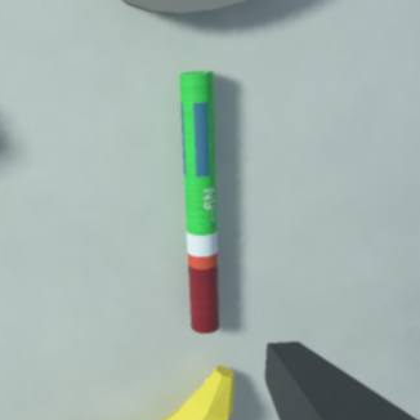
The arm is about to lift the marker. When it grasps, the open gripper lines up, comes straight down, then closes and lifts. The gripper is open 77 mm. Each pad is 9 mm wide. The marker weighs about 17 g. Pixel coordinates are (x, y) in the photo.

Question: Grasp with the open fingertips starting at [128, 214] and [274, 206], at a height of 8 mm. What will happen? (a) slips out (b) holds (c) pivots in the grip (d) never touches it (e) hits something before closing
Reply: b
